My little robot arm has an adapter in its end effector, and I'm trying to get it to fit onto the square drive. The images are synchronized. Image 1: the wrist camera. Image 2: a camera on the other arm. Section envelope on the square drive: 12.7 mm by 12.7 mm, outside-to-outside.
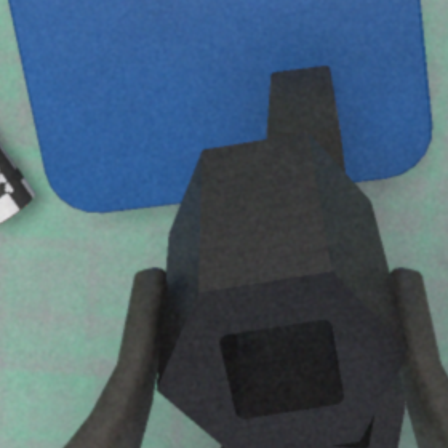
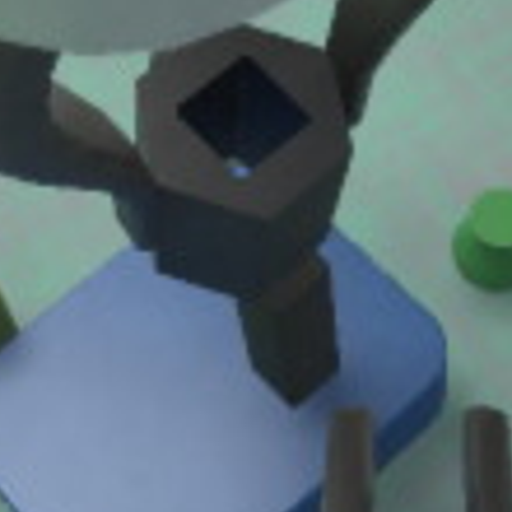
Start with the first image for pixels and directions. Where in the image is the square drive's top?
(307, 166)

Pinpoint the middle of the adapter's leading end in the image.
(269, 216)

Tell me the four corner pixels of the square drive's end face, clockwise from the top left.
(265, 136), (340, 126), (348, 196), (275, 205)

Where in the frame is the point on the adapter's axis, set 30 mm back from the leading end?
(281, 356)

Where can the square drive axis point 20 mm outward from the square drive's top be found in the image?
(309, 212)

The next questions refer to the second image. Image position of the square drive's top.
(278, 265)

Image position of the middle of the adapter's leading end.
(230, 211)

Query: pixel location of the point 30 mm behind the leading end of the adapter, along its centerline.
(242, 123)

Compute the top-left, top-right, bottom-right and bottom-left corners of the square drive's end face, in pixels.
(223, 264), (281, 217), (332, 265), (275, 314)

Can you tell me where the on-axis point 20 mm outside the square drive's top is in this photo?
(268, 205)

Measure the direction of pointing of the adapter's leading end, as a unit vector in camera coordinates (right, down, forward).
[-0.16, 0.42, 0.89]

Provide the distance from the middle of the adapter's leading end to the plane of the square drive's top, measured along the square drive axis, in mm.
23.3 mm

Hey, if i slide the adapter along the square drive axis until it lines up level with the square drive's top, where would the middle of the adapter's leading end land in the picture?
(245, 280)

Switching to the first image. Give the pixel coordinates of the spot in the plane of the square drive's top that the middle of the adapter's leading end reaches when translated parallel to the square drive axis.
(272, 162)

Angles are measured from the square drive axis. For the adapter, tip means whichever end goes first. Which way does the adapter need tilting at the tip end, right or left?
Right

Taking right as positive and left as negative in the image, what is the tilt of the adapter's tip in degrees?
-3.8°

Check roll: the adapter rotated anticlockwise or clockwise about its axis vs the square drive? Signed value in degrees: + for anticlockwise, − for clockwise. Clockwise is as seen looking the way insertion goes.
+1.4

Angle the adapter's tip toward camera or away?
away

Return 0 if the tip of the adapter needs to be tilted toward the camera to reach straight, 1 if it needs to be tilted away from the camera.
1

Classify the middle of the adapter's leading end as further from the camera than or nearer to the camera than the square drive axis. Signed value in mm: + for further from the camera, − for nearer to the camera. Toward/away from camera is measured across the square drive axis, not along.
-0.8

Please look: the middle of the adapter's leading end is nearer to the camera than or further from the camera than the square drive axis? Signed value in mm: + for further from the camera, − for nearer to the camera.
-0.8
